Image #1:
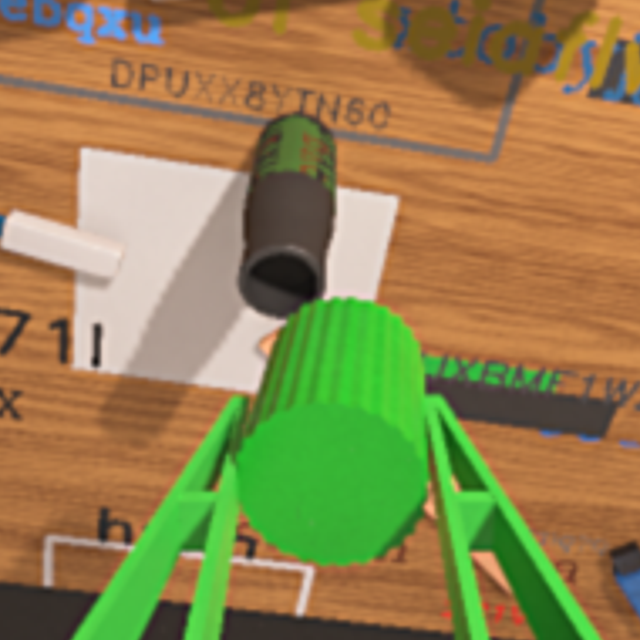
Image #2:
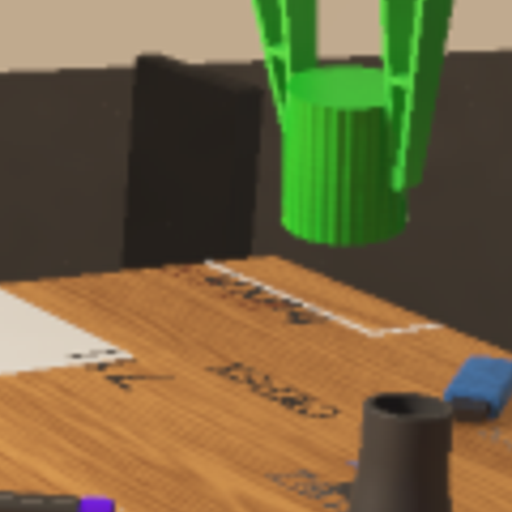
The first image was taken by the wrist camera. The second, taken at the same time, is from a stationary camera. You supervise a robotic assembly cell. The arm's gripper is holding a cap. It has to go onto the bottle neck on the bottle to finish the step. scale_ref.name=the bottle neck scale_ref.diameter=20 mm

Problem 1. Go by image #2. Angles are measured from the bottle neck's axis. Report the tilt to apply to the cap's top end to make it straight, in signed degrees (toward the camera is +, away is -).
-10°
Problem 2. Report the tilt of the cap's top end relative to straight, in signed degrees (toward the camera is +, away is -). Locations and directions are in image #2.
+10°
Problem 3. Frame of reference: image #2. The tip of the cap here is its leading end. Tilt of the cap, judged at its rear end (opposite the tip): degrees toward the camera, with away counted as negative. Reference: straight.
10°
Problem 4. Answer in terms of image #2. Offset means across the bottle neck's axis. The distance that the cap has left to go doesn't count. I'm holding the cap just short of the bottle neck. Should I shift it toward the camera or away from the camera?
I should shift it toward the camera.
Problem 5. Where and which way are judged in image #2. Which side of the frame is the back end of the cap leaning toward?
Left
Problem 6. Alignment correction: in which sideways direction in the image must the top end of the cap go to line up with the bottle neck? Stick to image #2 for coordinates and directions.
Right
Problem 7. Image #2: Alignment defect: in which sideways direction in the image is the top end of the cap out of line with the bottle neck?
Left
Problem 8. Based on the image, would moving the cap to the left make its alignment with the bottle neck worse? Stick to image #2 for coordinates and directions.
Yes
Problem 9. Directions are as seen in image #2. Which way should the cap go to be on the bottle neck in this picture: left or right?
right
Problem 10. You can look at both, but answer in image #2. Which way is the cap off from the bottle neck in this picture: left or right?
left
